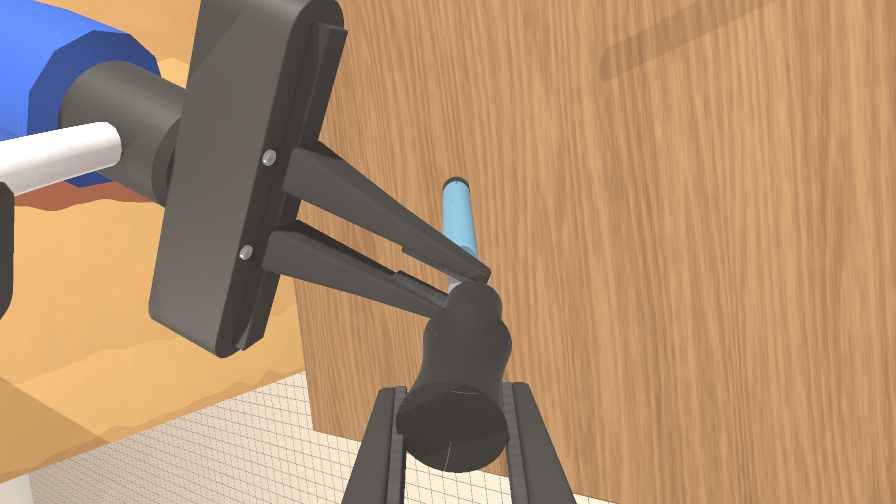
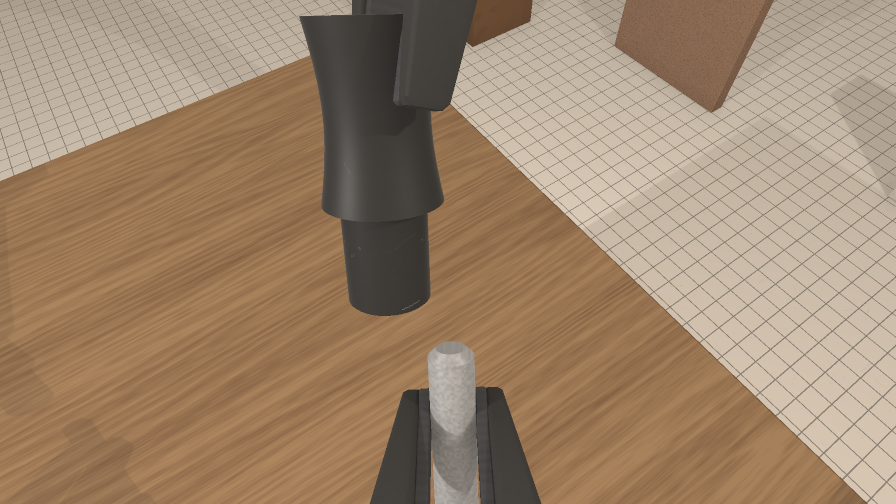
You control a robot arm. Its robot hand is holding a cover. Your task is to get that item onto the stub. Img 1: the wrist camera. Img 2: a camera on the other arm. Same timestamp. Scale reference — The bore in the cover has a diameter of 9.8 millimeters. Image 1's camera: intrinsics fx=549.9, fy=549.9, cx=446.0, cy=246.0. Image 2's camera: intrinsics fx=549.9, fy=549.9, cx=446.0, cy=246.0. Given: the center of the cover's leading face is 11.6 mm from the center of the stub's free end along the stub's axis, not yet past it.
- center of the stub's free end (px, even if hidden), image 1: (464, 317)
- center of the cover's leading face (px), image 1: (473, 306)
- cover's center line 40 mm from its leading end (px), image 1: (456, 402)
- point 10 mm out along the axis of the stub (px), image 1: (465, 337)
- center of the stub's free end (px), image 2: (450, 347)
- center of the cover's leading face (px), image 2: (390, 296)
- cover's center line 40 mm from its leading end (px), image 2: (374, 68)
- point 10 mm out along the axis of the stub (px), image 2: (448, 298)
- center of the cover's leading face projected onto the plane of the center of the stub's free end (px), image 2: (394, 353)
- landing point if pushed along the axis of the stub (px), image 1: (471, 285)

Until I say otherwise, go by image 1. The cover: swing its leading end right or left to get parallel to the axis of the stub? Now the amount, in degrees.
left, 8°

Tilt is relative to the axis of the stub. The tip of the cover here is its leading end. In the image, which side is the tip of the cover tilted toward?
Right

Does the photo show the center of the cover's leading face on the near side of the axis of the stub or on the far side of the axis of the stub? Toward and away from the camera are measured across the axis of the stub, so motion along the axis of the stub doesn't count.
near side

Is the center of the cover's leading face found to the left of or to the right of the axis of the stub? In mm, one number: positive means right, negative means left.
+3

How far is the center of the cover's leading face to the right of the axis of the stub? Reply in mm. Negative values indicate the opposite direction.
+3

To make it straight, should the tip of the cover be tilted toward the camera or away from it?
The tip should be tilted 3° toward the camera.

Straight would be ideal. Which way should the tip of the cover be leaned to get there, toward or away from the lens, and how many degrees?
Toward the lens, 3°
